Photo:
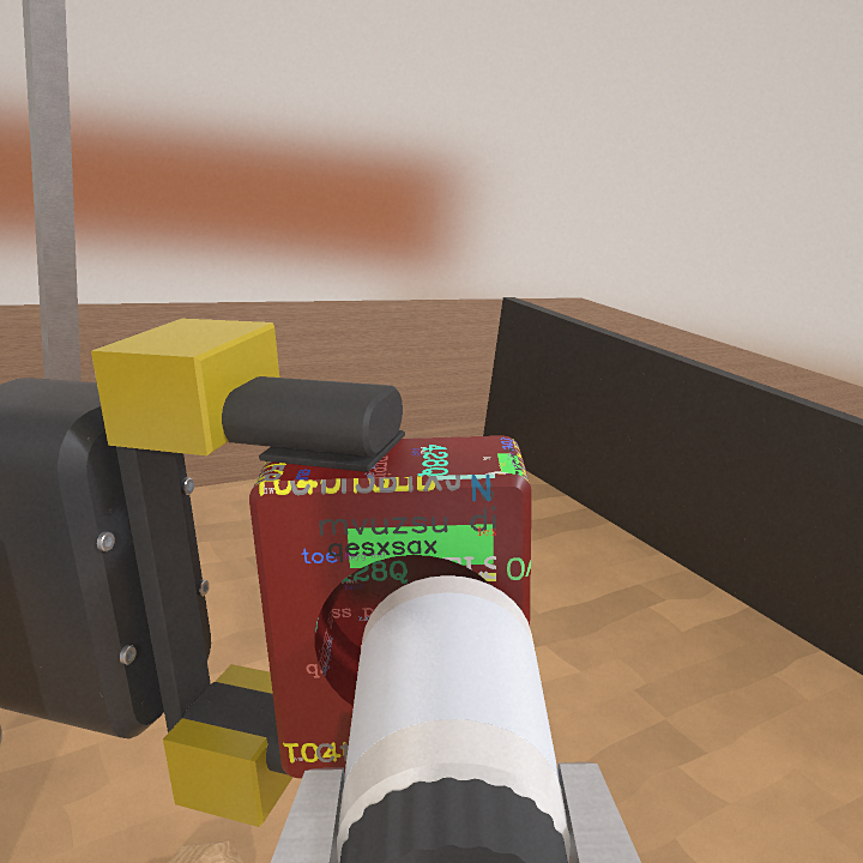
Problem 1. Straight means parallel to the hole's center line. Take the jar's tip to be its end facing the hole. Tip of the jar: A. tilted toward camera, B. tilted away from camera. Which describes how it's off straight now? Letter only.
A
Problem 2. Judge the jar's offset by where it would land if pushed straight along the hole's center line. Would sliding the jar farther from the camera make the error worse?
No
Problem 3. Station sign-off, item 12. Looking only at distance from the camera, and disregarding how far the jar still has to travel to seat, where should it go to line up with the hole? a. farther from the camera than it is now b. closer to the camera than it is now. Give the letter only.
a
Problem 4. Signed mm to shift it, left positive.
7.4 mm
